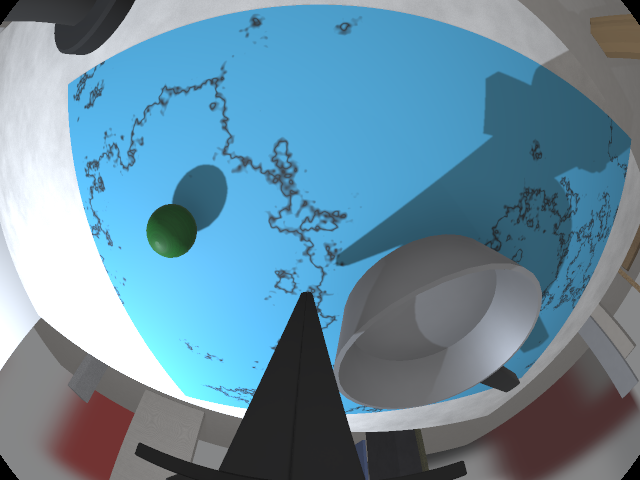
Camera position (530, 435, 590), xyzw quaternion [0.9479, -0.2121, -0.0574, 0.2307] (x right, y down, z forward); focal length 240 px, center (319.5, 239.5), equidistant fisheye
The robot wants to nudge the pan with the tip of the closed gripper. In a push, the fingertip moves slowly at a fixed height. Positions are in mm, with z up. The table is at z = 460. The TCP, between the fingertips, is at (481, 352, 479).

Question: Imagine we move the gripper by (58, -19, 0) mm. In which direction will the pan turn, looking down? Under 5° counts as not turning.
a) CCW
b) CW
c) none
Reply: b

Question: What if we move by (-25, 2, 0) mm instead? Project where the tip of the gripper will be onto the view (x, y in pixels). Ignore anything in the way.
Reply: (271, 304)
